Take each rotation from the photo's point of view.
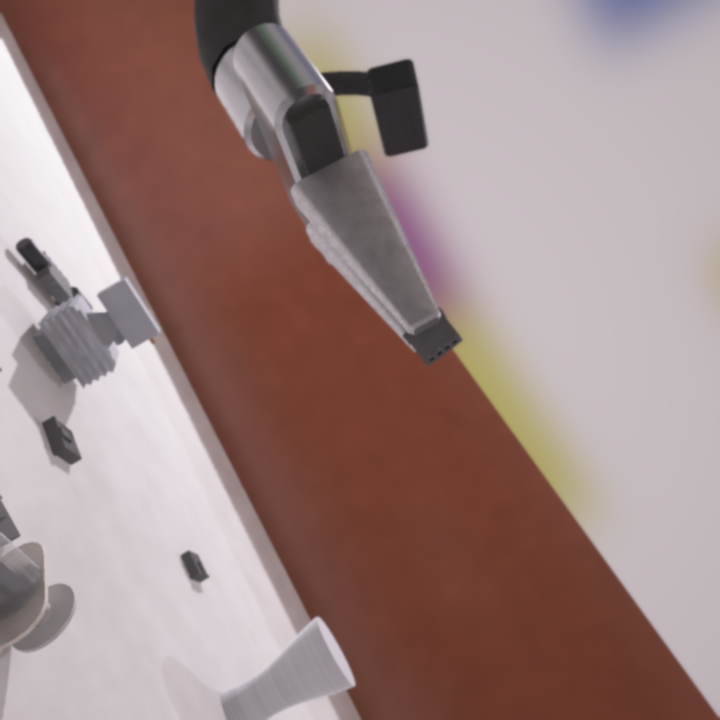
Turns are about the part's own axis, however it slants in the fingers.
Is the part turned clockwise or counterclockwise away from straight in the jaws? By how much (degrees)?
12 degrees counterclockwise
